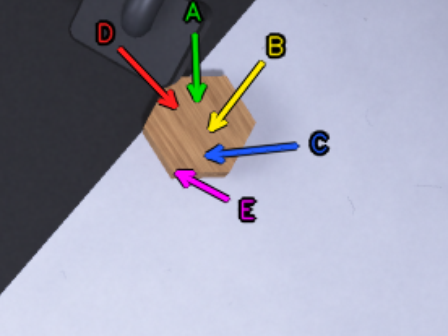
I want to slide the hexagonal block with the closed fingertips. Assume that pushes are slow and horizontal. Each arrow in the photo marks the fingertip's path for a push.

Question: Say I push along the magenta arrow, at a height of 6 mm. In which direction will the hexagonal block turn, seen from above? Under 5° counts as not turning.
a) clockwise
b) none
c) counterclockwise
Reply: a
